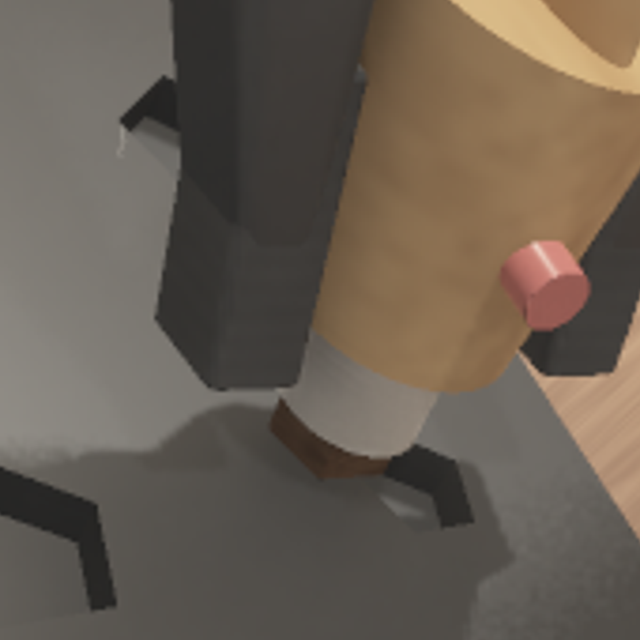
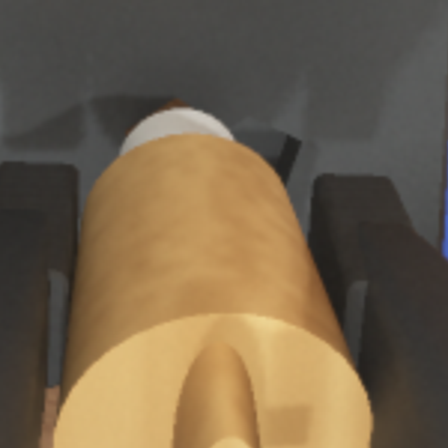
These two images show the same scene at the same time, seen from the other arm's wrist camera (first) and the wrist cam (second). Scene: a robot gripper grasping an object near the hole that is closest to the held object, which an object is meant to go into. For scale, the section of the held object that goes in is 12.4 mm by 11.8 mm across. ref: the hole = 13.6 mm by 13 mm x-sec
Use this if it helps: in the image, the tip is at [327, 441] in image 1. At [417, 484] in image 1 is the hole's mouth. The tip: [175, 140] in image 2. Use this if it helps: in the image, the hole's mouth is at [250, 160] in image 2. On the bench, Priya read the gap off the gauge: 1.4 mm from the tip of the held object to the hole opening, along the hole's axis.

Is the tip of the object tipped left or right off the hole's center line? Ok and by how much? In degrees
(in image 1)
Right, 5°
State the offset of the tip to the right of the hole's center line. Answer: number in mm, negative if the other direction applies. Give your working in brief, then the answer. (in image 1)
Tip at [327, 441], hole at [417, 484]
Gap along the axis ≈ 1.4 mm
Pushed straight in, it lands at [321, 450]
Its miss has a component of 99.0 px left
Scale that way ≈ 9.9 px/mm
Offset = 99.0 / 9.9 = 10.0 mm
=> -10.0
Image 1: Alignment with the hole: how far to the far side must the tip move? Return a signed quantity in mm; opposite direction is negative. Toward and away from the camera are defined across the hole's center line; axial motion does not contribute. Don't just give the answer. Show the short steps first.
Image 1: tip at [327, 441], hole at [417, 484]
Image 2: tip at [175, 140], hole at [250, 160]
Let g be the gap along the axis, d the offset away from image 1's camera, and s the offset to the right in image 1
s ≈ -10.0 mm
In image 1 it looks -1.8 mm out along the axis: 0.77 g + 0.63 d + 0.02 s = -1.8
In image 2 it looks -8.5 mm across the axis (right is positive): 0.89 d + 0.47 s = -8.5
Solving: g = 1.4 mm, d = -4.3 mm
=> 4.3
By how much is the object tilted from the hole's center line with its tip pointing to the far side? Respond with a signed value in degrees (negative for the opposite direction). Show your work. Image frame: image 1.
Tip at [327, 441]
30 mm back along its center line: [440, 199]
If it were straight, that would be at [461, 221]
The difference has a component of 7.1 px to the far side
At about 6.15 px/mm, that's 7.1 / 6.15 = 1.2 mm
Its back end leans asin(1.2 / 30) = 2° that way, so its tip points to the near side
=> -2
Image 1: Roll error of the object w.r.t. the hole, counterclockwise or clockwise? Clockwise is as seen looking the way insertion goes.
Clockwise
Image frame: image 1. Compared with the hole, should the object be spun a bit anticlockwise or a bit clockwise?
anticlockwise
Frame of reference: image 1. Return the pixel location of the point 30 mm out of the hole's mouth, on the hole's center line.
[558, 277]
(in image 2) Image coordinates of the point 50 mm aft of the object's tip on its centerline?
[211, 423]
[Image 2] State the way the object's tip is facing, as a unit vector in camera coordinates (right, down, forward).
[-0.11, -0.50, 0.86]
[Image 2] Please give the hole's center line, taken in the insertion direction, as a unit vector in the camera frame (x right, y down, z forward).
[-0.13, -0.57, 0.81]
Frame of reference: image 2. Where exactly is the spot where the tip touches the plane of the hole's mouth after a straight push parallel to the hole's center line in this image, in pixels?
[174, 133]
